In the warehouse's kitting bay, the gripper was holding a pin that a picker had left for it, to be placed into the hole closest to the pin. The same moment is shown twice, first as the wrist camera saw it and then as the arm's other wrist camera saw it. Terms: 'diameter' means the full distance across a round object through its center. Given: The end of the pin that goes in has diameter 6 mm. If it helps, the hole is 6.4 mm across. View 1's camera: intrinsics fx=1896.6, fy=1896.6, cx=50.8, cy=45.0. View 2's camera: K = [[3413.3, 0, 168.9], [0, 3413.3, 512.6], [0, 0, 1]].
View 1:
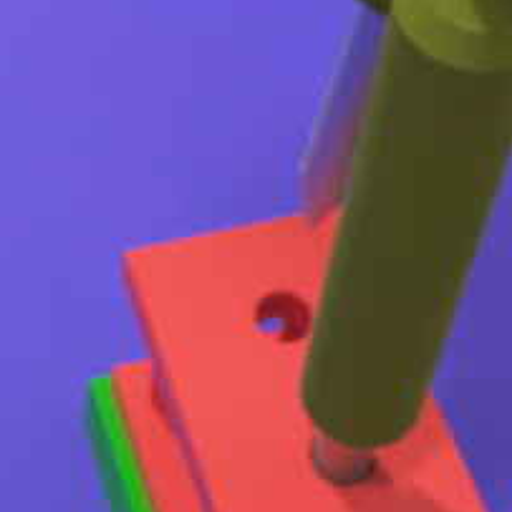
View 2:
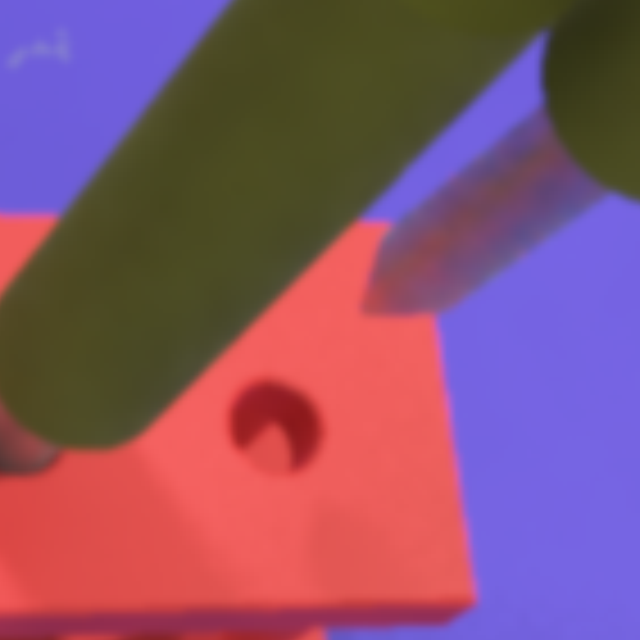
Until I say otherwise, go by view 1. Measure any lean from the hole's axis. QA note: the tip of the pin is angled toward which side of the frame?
Left

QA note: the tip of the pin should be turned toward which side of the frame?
Right

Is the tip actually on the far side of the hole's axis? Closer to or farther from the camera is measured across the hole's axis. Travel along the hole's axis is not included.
No

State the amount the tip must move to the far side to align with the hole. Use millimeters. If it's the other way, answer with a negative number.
1.8

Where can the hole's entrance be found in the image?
(284, 315)

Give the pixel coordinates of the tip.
(310, 225)

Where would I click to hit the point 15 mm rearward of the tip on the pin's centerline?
(343, 137)

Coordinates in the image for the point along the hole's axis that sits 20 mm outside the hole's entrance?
(308, 211)

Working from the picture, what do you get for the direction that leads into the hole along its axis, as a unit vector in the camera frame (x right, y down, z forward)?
[-0.02, 0.64, 0.76]

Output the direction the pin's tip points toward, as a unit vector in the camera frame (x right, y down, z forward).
[-0.11, 0.64, 0.76]

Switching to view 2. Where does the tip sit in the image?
(365, 310)

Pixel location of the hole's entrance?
(275, 425)

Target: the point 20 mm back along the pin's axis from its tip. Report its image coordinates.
(499, 207)

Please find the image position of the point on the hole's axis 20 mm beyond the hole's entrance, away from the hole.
(393, 317)

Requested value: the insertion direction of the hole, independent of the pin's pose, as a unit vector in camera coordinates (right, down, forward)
[-0.33, 0.30, 0.89]

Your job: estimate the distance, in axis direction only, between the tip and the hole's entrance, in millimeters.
20.1

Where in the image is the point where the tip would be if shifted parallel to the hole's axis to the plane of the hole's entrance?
(248, 419)

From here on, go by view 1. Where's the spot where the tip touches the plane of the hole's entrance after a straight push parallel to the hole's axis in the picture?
(286, 330)
